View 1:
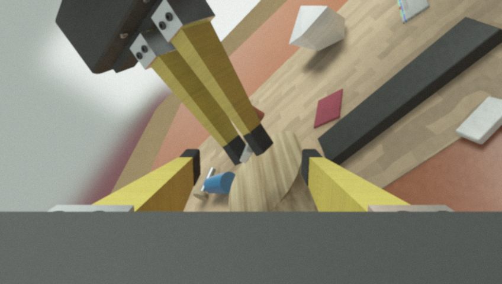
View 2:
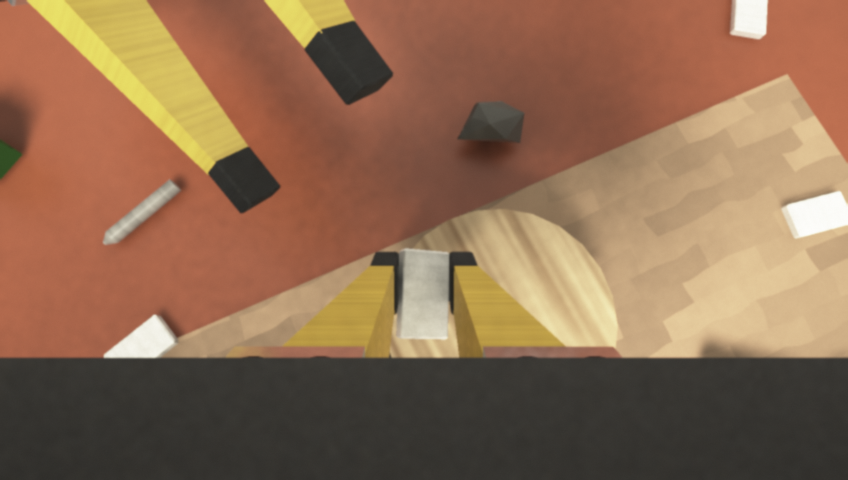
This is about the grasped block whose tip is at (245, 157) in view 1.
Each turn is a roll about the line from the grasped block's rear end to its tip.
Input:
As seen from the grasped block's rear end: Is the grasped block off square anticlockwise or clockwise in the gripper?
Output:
Clockwise
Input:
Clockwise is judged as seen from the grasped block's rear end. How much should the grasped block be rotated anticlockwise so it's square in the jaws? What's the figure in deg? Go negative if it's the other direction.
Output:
23
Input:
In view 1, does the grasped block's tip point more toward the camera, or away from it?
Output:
Toward
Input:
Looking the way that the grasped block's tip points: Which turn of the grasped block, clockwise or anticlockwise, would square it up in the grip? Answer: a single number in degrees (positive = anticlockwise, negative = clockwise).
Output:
23
